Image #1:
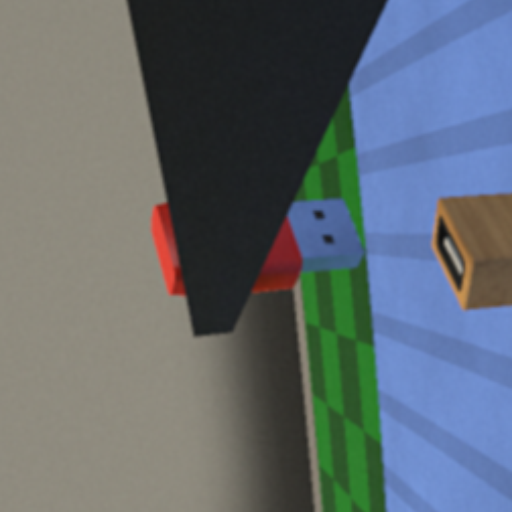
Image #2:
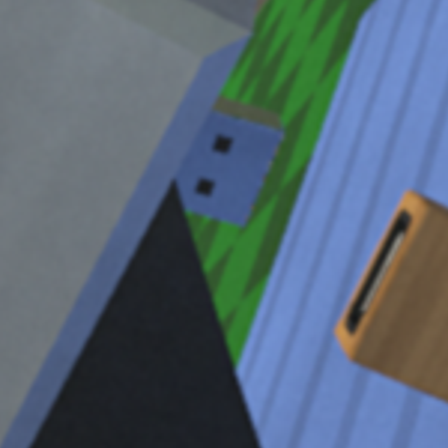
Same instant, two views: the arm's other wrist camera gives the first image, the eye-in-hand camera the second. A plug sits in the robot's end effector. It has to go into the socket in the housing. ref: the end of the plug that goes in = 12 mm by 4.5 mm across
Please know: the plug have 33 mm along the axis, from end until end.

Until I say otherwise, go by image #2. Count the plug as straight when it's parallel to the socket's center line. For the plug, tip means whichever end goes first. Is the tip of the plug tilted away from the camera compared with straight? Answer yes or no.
yes
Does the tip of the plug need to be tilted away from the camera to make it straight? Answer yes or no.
no
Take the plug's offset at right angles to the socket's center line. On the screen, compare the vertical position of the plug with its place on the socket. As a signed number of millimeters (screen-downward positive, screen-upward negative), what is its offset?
-4.6 mm
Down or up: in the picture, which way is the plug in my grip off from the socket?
up
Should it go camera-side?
No.
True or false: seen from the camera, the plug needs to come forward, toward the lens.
False
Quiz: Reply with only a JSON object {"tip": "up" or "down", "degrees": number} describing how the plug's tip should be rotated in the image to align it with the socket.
{"tip": "down", "degrees": 9}
